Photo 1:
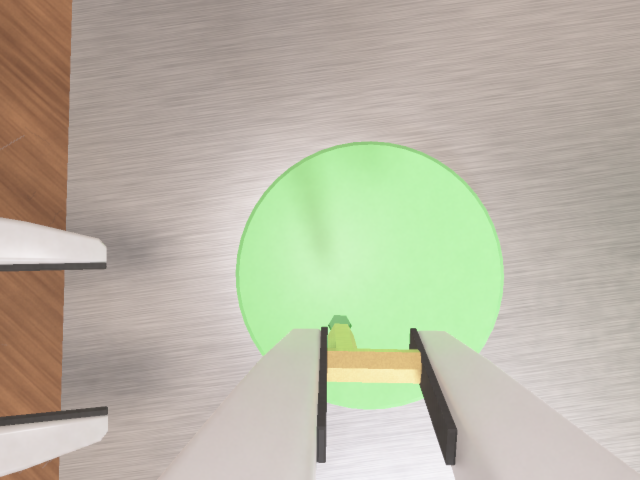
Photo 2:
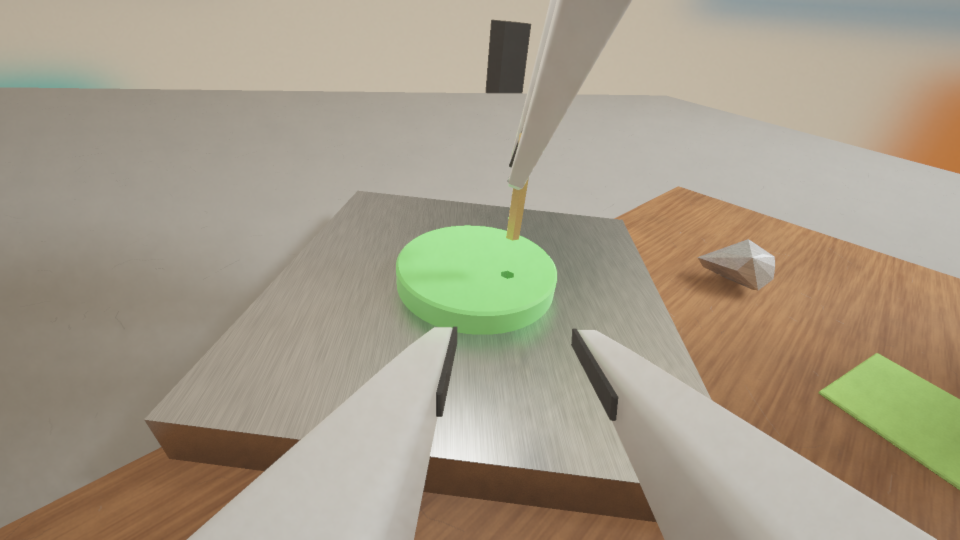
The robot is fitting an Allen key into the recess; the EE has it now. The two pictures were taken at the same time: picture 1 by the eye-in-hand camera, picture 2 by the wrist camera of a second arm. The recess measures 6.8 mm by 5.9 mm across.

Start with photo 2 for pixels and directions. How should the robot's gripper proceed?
It's lined up and straight, so push it straight in.
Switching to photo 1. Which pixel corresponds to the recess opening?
[339, 325]
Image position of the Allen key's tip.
[340, 334]
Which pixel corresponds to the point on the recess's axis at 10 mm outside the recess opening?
[340, 330]
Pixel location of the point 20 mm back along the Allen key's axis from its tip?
[342, 347]
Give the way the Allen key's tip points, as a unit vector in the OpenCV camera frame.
[0.02, 0.02, 1.00]
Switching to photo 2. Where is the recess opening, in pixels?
[507, 274]
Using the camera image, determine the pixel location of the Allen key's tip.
[512, 237]
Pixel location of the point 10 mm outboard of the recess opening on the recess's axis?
[510, 256]
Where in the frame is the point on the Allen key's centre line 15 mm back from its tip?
[517, 205]
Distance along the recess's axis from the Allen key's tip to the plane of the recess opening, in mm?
19.5 mm
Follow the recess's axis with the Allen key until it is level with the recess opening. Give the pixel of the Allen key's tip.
[507, 274]
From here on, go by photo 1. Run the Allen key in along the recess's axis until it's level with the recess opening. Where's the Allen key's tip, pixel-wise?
[339, 325]
